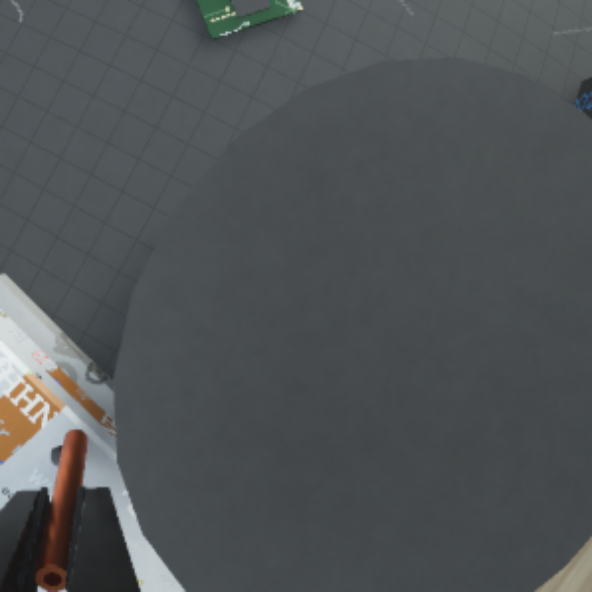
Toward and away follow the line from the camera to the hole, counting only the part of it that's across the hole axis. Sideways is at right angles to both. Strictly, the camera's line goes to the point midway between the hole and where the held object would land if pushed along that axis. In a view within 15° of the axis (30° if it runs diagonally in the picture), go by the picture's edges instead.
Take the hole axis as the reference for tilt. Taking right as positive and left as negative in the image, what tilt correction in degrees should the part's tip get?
9°
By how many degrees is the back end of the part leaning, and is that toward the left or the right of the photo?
9°, toward the right.
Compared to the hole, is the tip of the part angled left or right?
Left.
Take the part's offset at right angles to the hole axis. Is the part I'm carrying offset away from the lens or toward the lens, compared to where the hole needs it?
It's offset toward the lens.
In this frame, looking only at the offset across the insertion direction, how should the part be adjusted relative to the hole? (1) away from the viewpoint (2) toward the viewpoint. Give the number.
1
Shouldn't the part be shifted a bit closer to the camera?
No
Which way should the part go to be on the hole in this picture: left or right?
left
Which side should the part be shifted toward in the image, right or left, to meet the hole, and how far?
Left, 1 mm
